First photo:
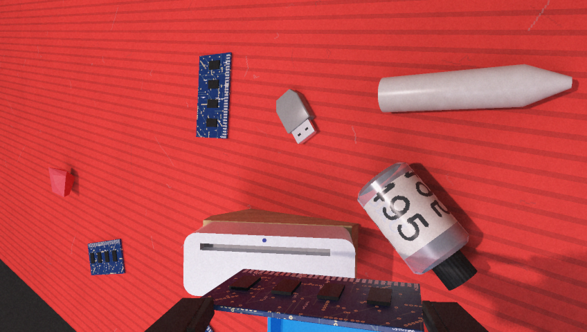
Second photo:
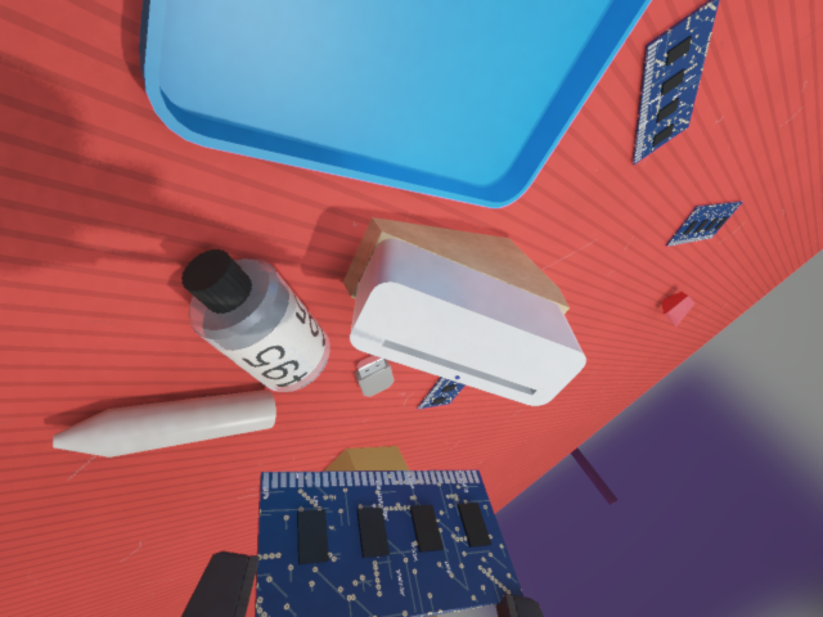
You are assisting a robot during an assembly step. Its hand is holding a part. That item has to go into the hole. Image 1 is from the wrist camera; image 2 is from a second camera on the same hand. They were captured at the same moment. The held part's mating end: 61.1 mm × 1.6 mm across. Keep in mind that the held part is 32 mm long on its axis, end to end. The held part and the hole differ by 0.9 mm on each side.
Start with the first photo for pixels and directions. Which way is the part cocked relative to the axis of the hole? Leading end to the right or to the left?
Right

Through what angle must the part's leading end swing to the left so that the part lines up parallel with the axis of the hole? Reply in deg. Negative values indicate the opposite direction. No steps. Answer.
13

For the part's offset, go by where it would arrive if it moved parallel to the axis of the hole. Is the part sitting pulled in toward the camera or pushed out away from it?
Pulled in toward the camera, 11.7 mm.

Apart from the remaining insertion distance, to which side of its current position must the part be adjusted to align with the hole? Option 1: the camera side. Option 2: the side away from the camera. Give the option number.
2

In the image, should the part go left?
Yes

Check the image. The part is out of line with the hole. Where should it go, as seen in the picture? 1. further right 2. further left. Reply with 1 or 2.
2

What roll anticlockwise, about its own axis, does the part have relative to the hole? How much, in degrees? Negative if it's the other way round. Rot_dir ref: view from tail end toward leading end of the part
2

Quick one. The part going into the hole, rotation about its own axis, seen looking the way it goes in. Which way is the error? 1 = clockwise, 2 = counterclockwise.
2
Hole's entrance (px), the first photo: [264, 249]
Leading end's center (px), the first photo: [325, 277]
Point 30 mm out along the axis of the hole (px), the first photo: [251, 270]
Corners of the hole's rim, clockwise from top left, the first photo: [200, 243], [330, 249], [330, 256], [200, 250]
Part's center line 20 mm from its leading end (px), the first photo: [309, 299]
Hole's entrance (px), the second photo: [463, 369]
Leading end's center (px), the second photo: [381, 471]
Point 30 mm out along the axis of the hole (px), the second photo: [474, 439]
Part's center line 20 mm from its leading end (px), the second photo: [396, 554]
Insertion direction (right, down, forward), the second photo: [-0.02, -0.60, 0.80]
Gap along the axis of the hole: 45.5 mm
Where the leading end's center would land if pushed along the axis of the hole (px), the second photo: [386, 352]
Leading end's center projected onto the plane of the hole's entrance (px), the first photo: [324, 243]

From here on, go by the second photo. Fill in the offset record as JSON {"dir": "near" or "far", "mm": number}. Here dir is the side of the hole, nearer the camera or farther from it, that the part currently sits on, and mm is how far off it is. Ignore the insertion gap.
{"dir": "near", "mm": 10.4}

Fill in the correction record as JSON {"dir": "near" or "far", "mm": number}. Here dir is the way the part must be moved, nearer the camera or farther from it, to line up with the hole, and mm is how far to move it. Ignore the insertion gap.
{"dir": "far", "mm": 10.4}
